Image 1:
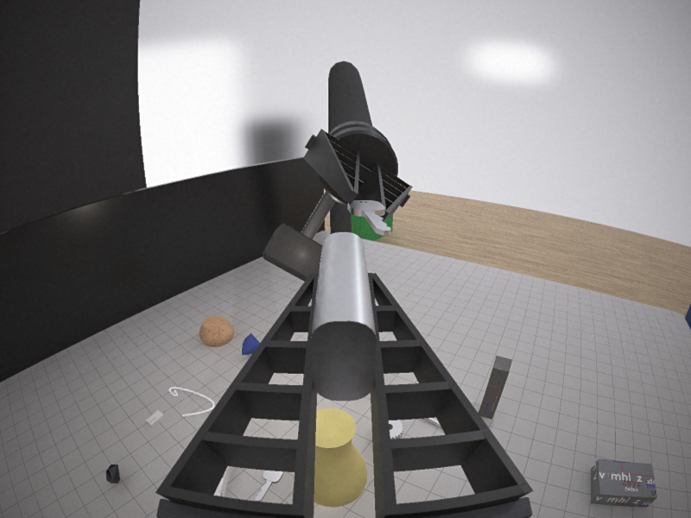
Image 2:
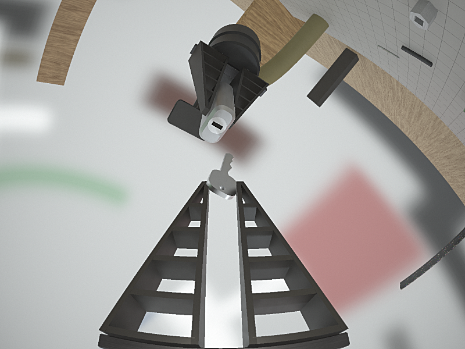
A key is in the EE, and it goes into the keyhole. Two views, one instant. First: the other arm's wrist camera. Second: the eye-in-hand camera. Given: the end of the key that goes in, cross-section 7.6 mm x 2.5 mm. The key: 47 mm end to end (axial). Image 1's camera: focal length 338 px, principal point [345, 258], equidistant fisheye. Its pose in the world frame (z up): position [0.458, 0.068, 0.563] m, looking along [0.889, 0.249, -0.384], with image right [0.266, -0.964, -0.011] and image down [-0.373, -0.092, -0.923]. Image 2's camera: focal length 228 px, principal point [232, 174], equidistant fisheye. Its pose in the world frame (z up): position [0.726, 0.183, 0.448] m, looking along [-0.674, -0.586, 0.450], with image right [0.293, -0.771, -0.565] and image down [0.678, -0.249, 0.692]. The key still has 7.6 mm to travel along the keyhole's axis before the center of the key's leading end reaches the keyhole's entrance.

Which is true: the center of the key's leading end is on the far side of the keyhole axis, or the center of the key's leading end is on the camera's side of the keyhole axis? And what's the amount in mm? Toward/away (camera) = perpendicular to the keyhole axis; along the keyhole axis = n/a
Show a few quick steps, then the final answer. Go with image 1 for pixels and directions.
Image 1: tip at [386, 233], keyhole at [343, 265]
Image 2: tip at [230, 155], keyhole at [217, 125]
Let g be the gap along the axis, d the offset away from image 1's camera, and s the offset to the right in image 1
s ≈ 21.0 mm
In image 1 it looks 14.7 mm out along the axis: 0.47 g - 0.87 d + 0.13 s = 14.7
In image 2 it looks 10.9 mm across the axis (right is positive): 0.61 d + 0.79 s = 10.9
Solving: g = 8.2 mm, d = -9.3 mm
So: Camera's side, 9.3 mm
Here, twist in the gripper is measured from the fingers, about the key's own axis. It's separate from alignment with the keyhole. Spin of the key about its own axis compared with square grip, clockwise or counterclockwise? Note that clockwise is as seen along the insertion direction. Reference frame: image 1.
Clockwise
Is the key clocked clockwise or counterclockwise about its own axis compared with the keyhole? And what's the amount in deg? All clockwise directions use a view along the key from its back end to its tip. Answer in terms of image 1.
Counterclockwise, 3°
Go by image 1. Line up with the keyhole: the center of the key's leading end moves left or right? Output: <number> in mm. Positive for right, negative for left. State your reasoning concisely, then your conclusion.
Tip at [386, 233], keyhole at [343, 265]
Gap along the axis ≈ 7.6 mm
Pushed straight in, it lands at [388, 239]
Its miss has a component of 48.6 px right
Scale that way ≈ 2.31 px/mm
Offset = 48.6 / 2.31 = 21.0 mm
So: -21.0
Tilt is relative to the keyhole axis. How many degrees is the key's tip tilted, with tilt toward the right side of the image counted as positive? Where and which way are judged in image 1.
10°
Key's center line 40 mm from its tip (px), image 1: [364, 206]
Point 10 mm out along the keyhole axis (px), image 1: [343, 255]
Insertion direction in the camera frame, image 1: [0.01, 0.45, -0.89]
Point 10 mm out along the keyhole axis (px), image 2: [216, 132]
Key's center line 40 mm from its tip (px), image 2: [221, 186]
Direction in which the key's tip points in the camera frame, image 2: [0.12, -0.54, 0.83]
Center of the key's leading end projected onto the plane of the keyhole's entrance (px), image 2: [229, 149]
